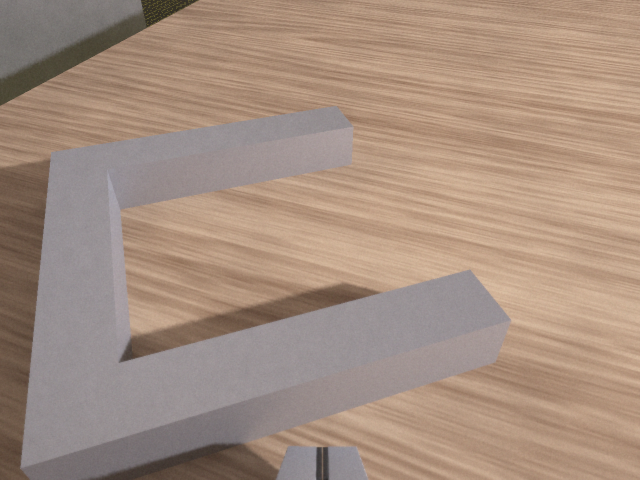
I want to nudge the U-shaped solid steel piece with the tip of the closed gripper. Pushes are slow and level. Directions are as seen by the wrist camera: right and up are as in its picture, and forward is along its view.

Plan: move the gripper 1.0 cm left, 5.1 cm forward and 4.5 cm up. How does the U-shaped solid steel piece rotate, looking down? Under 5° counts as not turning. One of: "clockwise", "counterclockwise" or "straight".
counterclockwise
